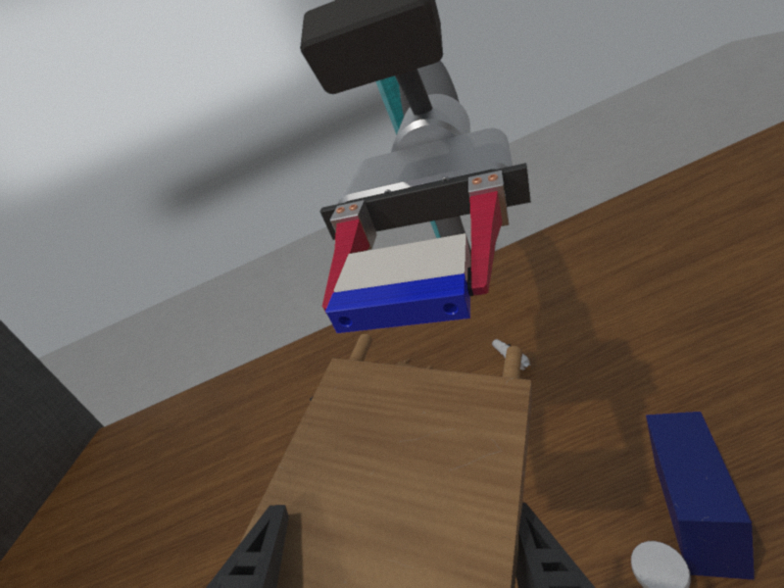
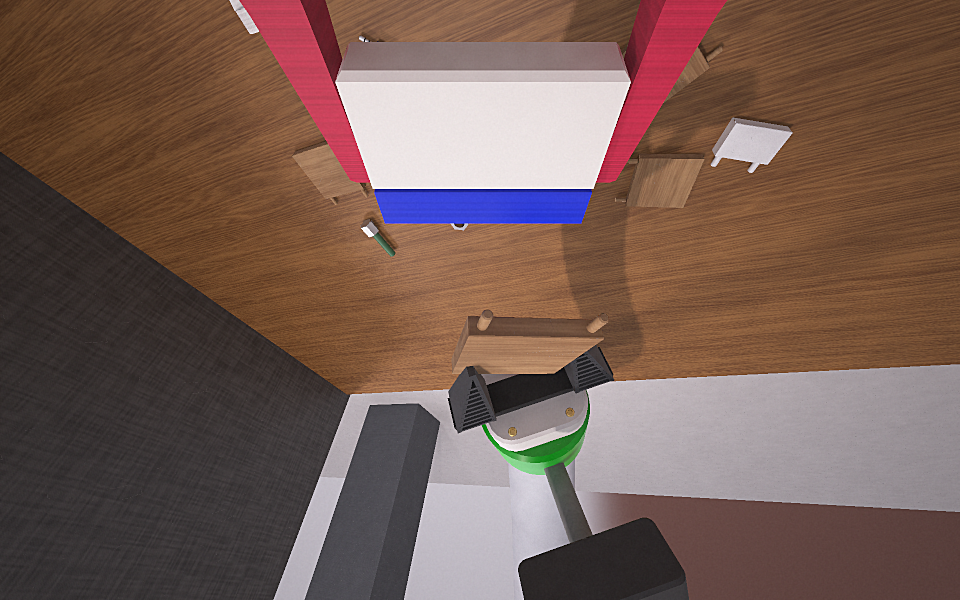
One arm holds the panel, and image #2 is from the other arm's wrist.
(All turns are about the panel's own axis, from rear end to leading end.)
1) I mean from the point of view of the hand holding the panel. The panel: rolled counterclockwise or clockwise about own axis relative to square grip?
counterclockwise
